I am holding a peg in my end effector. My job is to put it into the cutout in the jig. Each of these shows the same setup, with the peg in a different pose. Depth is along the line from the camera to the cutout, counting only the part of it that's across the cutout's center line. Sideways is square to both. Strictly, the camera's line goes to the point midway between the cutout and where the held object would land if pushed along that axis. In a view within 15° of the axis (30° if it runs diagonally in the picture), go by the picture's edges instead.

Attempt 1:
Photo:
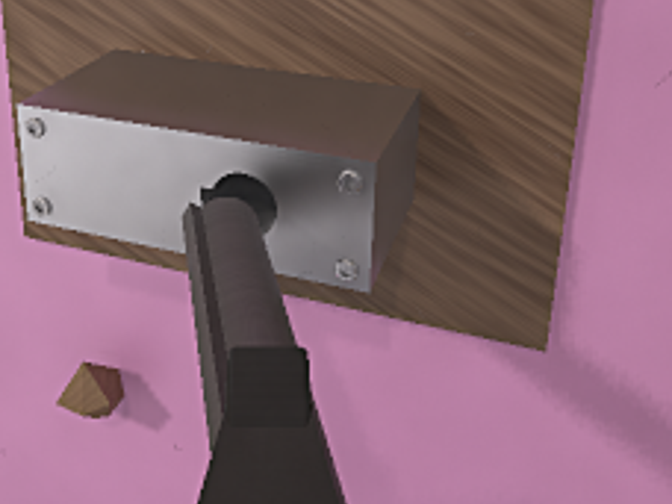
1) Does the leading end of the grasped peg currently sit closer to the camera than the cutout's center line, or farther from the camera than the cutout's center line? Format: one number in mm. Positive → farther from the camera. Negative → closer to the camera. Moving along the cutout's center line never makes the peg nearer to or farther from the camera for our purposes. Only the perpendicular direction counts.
0

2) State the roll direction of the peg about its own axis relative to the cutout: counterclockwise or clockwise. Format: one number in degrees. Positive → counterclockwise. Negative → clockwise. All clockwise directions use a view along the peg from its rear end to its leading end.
-29.9

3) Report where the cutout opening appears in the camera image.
(243, 205)

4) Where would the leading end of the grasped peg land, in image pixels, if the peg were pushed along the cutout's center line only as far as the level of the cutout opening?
(243, 205)

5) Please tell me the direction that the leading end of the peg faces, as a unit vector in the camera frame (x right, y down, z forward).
[-0.15, -0.27, 0.95]

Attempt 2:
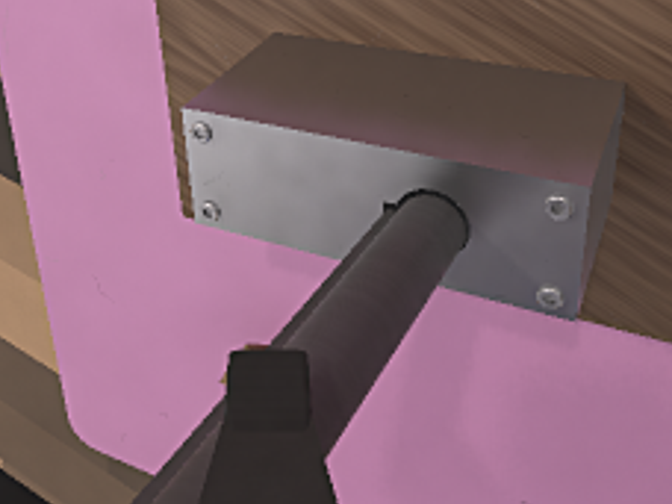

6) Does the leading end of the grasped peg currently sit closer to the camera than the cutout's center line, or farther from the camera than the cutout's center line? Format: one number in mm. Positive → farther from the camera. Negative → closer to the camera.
0

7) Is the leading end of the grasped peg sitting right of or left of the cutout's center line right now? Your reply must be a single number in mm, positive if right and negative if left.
0

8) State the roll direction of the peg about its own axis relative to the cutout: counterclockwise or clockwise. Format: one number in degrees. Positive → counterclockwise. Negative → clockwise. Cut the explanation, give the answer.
-1.0

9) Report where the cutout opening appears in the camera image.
(431, 223)

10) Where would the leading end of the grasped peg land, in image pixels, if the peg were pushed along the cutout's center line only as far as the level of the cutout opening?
(432, 224)

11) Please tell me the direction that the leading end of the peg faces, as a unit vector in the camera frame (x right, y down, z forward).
[0.47, -0.29, 0.83]

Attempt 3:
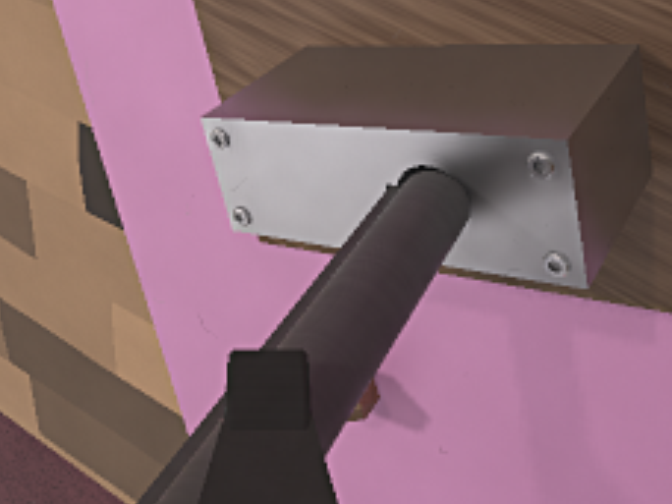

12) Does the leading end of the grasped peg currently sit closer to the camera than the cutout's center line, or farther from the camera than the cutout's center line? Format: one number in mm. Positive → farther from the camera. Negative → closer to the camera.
-2

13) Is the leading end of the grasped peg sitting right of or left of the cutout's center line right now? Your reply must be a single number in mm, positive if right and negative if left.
1

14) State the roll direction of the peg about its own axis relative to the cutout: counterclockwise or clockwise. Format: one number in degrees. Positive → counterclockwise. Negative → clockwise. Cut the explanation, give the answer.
-11.5

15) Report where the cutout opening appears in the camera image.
(432, 200)

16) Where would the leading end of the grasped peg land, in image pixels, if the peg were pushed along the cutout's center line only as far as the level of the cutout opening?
(439, 198)

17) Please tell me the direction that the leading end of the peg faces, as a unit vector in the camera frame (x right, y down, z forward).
[0.48, -0.36, 0.80]

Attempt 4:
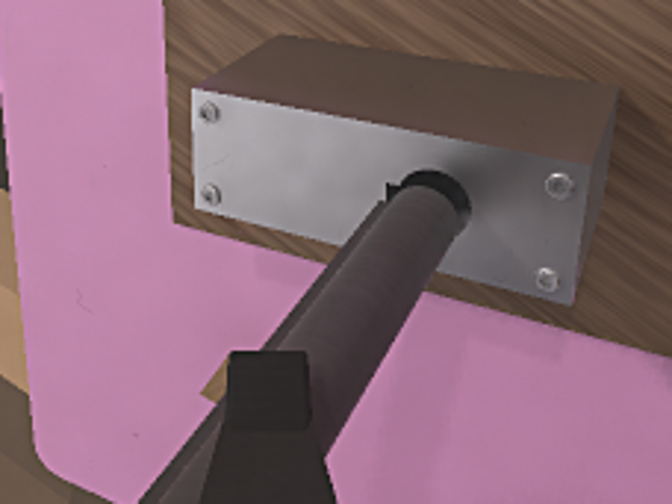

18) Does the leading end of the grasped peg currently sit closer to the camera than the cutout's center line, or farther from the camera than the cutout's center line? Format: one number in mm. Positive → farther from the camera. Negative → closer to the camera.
0

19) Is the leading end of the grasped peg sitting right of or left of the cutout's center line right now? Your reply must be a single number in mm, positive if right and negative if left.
0

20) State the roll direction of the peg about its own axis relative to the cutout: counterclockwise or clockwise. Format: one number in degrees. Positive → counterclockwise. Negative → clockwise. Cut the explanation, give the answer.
0.0

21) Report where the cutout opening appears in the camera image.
(432, 204)

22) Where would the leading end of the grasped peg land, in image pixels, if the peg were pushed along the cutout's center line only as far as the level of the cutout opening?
(432, 204)

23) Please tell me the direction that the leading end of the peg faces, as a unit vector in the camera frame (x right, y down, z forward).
[0.45, -0.31, 0.83]
